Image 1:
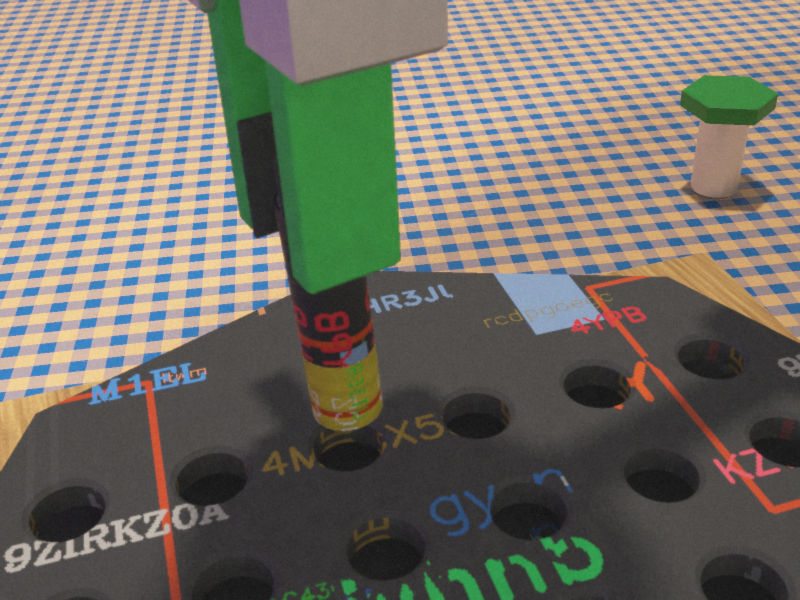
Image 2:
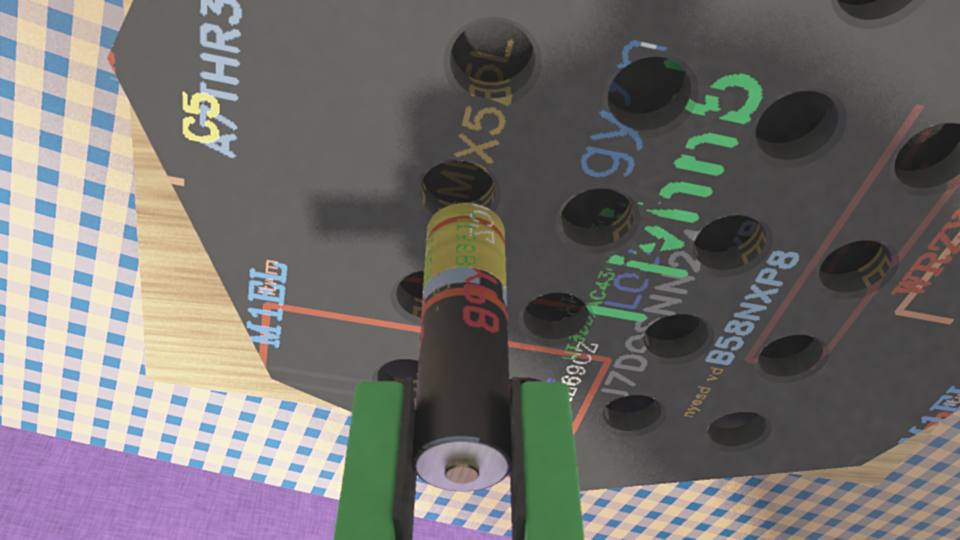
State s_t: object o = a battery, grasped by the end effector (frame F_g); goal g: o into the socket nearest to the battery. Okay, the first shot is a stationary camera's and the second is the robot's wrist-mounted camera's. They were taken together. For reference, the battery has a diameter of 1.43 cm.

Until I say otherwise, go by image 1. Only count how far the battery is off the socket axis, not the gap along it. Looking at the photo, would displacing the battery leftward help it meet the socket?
Yes

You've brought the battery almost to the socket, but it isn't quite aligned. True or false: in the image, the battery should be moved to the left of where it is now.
True

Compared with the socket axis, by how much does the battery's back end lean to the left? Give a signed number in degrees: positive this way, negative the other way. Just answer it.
2

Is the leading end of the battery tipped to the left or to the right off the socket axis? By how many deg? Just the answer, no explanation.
right, 2 degrees

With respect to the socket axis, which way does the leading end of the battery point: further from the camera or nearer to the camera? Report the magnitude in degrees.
further, 1 degree

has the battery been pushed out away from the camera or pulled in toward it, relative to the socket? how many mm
pulled in toward the camera, 1.6 mm

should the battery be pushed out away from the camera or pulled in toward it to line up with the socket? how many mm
pushed out away from the camera, 1.6 mm

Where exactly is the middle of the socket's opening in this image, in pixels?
(347, 442)

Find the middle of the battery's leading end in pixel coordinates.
(347, 407)

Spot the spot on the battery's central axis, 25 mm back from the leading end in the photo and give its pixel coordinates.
(332, 309)

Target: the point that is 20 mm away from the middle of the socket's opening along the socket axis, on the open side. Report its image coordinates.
(340, 369)

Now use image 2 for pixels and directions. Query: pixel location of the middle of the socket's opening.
(457, 195)

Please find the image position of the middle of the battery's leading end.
(465, 231)

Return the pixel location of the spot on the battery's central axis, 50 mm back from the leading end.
(462, 467)

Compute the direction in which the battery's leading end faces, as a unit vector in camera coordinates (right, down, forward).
[0.00, -0.70, 0.71]

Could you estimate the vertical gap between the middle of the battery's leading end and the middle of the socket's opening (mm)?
11.2 mm

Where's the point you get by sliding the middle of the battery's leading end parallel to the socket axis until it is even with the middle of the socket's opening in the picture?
(466, 195)

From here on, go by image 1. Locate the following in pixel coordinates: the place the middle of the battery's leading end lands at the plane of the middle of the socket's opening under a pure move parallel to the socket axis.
(351, 447)

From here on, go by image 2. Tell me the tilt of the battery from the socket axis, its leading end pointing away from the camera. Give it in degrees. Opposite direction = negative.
-3

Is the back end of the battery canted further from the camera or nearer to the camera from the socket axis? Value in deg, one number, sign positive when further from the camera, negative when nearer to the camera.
3
